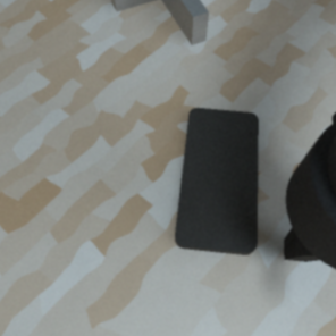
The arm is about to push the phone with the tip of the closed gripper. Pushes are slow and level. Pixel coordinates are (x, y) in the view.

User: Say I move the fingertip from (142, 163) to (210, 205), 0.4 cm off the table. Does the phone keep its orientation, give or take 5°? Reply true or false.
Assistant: false
